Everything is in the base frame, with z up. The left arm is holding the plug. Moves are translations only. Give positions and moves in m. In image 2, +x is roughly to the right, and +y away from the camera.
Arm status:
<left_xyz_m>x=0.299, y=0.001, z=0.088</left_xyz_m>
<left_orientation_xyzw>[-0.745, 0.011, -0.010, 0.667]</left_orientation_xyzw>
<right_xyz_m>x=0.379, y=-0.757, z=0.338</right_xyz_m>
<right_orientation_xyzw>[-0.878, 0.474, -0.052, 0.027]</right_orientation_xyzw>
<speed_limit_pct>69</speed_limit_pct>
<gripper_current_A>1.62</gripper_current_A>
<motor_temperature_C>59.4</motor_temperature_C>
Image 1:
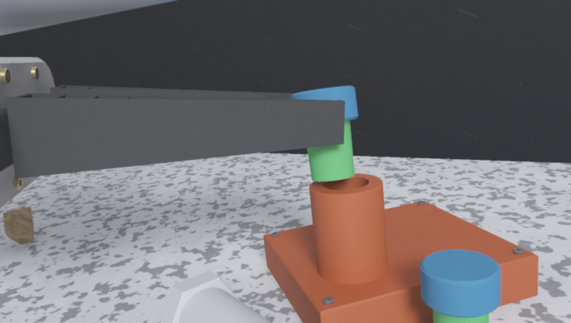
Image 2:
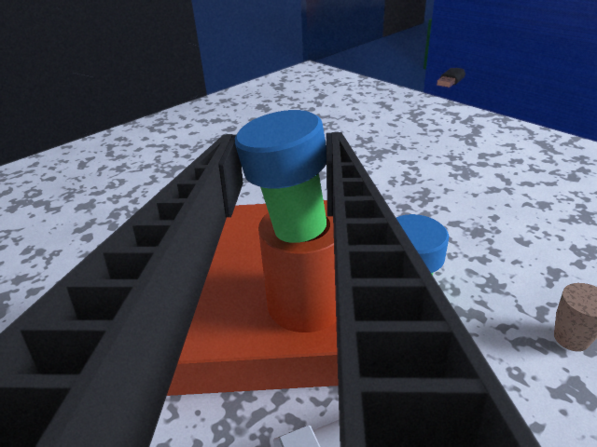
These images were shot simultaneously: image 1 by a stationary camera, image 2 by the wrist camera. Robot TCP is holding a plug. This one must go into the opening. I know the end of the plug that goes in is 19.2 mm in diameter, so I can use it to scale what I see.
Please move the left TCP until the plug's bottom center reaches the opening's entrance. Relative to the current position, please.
x=0.000, y=0.005, z=-0.003

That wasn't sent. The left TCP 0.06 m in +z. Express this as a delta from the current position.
x=0.000, y=0.000, z=0.060
